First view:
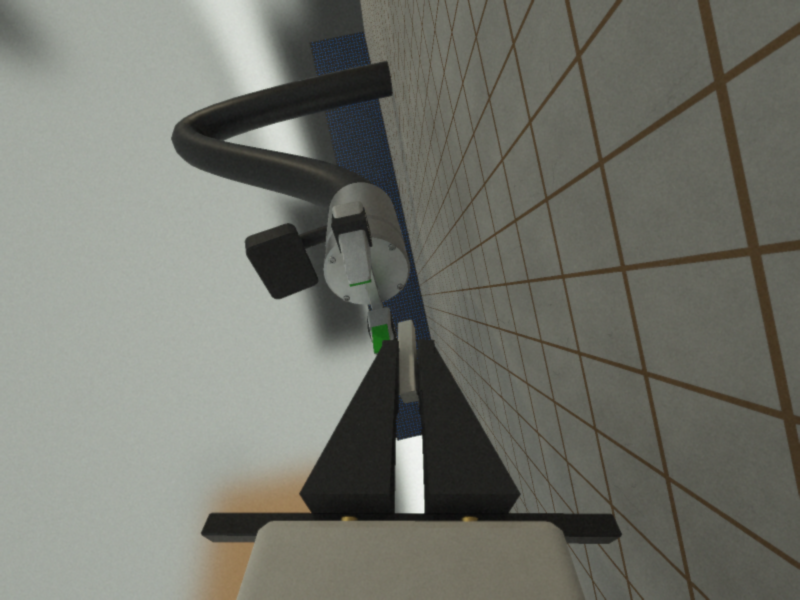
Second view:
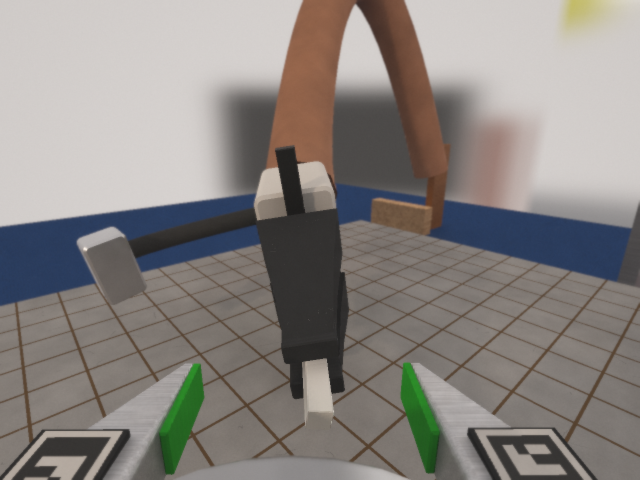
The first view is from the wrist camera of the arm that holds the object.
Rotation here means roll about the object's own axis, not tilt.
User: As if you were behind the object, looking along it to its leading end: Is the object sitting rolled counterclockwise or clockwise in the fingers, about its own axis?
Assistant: counterclockwise
